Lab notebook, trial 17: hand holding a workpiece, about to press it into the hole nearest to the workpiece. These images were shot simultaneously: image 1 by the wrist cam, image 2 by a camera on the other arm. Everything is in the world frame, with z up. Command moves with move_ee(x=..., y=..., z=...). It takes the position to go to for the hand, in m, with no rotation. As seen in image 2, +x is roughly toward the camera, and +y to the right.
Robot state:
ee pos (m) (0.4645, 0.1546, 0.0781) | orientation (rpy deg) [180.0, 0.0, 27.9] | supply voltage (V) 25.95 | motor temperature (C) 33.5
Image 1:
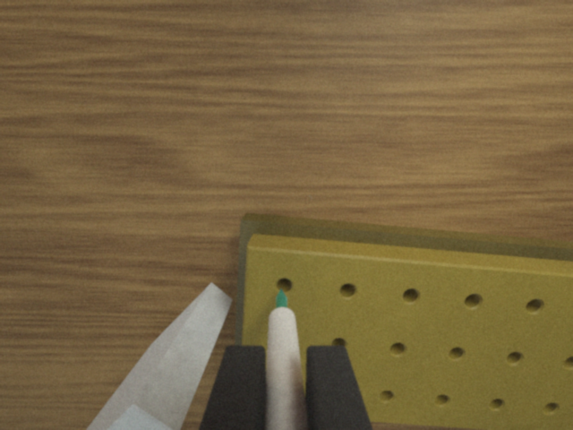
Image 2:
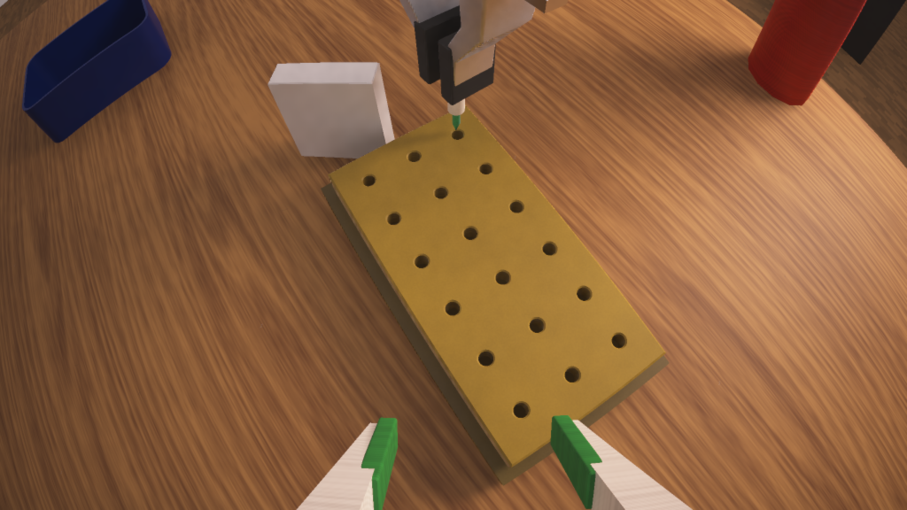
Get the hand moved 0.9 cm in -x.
move_ee(x=0.4555, y=0.1546, z=0.0781)
